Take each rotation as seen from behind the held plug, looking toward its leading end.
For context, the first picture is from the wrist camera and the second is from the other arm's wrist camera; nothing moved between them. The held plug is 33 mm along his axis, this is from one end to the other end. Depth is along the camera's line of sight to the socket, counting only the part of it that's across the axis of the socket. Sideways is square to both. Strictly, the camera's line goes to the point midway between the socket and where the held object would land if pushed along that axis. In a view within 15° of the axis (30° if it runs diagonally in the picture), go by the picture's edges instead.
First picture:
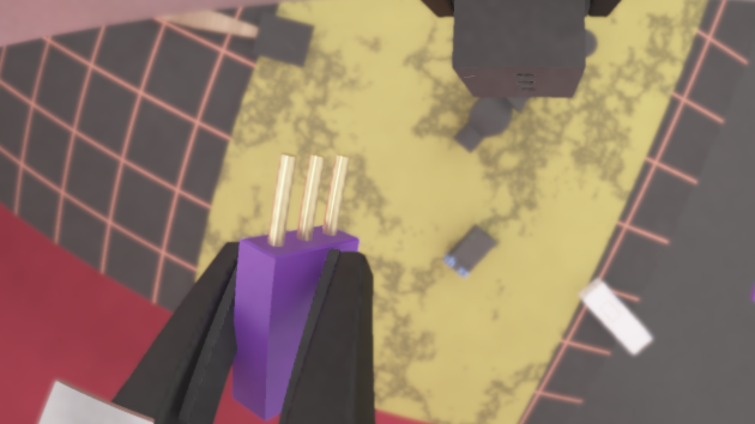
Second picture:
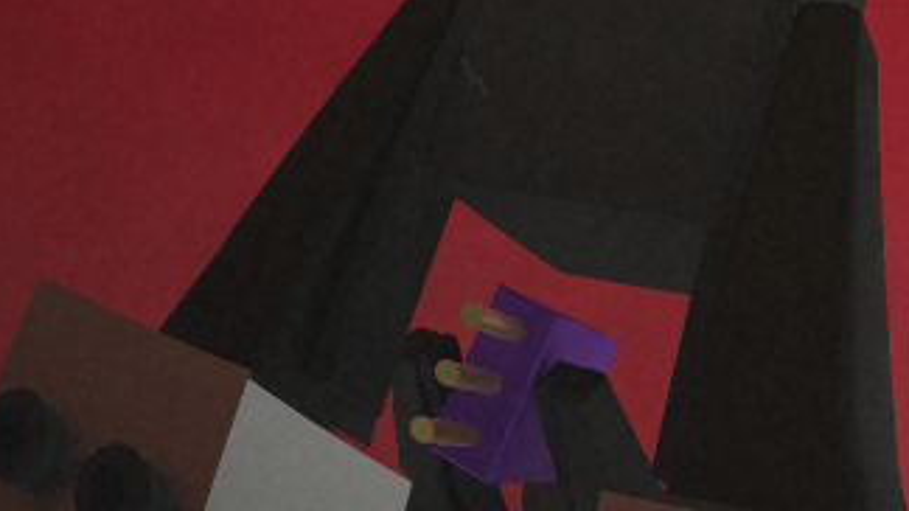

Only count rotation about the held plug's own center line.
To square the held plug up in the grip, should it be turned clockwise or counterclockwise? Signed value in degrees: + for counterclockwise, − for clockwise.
-16
